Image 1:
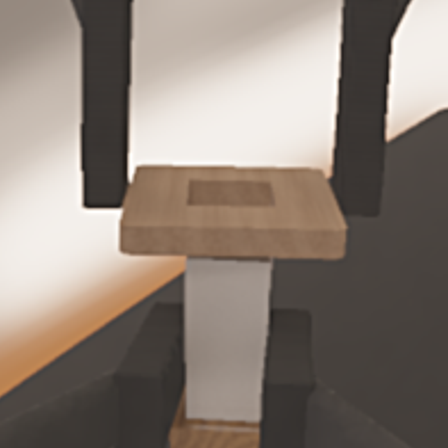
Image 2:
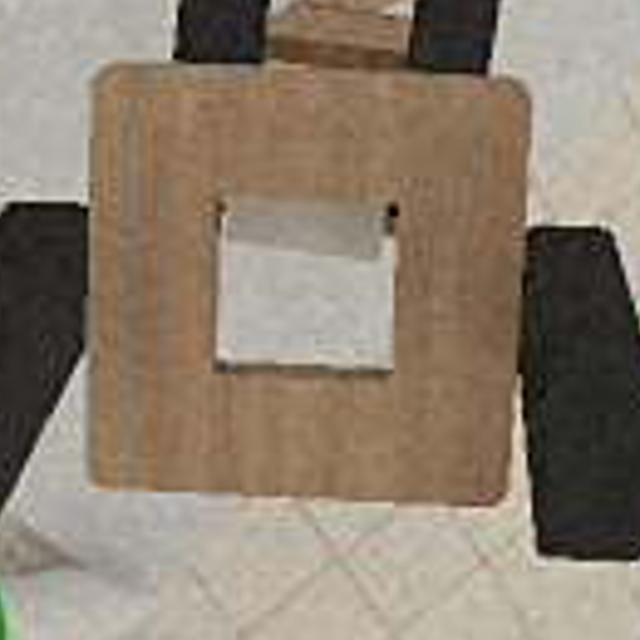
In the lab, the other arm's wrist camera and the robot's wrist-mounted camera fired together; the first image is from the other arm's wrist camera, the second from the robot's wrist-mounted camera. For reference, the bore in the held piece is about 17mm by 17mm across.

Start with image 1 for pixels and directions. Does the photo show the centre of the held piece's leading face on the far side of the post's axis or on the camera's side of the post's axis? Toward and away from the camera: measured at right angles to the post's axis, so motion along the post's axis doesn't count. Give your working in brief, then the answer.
Leading end at (229, 219), post at (231, 245)
Gap along the axis ≈ 1.5 mm
Pushed straight on, it lands at (229, 226)
Its miss has a component of 18.4 px away from the camera
Scale that way ≈ 1.83 px/mm
Offset = 18.4 / 1.83 = 10.1 mm
Final answer: Far side

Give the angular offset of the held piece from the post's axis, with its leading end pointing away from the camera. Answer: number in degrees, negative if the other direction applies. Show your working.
If it were straight, the held piece would be seen about 70° from end-on
It's seen about 71° from end-on
Its rear end leans 71 - 70 = 1° away from the camera, so its leading end points towards the camera
Final answer: -1

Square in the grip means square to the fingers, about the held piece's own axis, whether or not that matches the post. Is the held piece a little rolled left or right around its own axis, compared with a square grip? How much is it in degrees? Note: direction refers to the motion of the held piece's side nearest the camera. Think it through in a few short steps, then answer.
Across its leading end, its midline runs from (127, 218) to (331, 222)
Square in the fingers, that would run from (127, 218) to (331, 222)
So it's rolled about 0°
Final answer: 0 deg

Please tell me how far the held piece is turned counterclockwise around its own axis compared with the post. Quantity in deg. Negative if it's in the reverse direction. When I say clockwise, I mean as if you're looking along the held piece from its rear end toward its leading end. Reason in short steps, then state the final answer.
Across its leading end, its midline runs from (127, 218) to (331, 222)
Matched to the post, that would run from (128, 215) to (332, 225)
So it's rolled about 5° counterclockwise
Final answer: 5
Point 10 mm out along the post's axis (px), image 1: (232, 195)
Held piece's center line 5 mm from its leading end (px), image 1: (230, 195)
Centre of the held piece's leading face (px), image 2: (306, 278)
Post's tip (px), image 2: (310, 173)
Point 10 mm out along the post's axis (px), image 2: (305, 187)
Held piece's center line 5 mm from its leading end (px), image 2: (303, 289)
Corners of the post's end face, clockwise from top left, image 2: (241, 84), (401, 106), (378, 262), (221, 240)
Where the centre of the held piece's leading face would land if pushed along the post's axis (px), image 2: (307, 276)

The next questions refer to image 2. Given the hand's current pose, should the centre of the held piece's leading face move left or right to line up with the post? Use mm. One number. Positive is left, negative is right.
-0.4

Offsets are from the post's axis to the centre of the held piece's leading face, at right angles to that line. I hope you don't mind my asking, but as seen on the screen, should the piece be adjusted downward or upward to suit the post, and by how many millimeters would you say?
Upward, 10.1 mm
